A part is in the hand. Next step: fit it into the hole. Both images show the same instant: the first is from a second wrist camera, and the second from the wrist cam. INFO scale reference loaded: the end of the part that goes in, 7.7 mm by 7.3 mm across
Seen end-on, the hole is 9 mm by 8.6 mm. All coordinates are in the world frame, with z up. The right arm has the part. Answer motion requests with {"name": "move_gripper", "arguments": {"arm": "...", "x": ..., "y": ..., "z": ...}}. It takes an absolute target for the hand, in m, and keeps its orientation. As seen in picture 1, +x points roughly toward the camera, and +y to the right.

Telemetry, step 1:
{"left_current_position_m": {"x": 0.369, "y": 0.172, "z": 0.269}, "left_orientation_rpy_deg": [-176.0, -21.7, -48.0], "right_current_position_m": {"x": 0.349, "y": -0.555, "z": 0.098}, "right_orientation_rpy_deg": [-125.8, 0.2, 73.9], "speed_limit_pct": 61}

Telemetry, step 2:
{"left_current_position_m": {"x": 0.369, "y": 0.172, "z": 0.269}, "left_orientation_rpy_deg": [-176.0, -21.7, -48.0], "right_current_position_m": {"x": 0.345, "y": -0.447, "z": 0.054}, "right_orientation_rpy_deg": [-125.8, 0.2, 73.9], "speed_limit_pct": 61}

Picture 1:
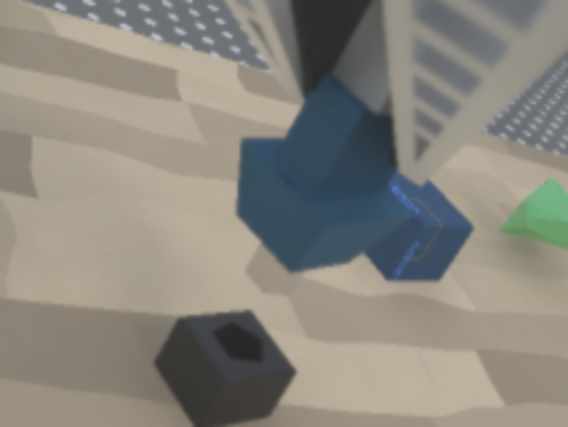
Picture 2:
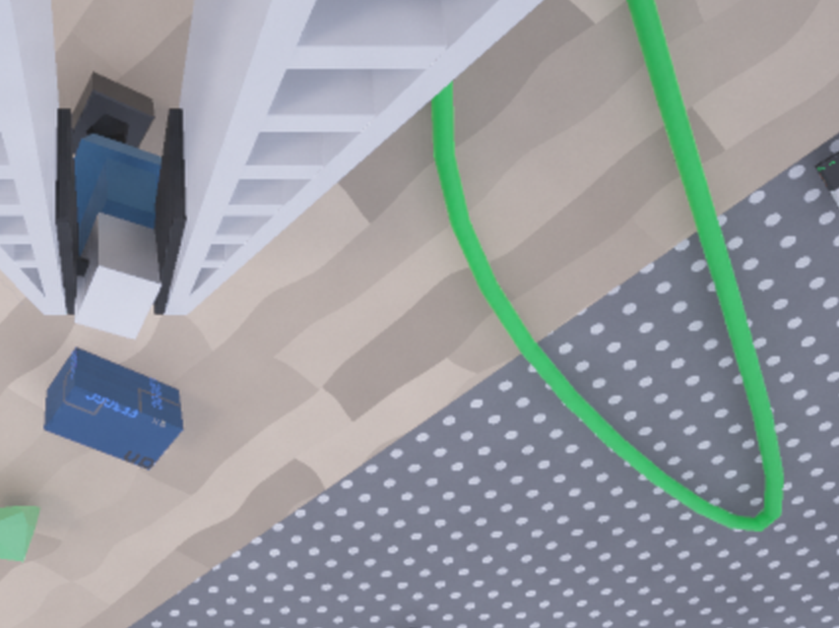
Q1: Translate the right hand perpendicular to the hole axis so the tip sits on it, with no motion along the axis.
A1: {"name": "move_gripper", "arguments": {"arm": "right", "x": 0.344, "y": -0.446, "z": 0.054}}
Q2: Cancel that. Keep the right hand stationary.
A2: {"name": "move_gripper", "arguments": {"arm": "right", "x": 0.345, "y": -0.447, "z": 0.054}}
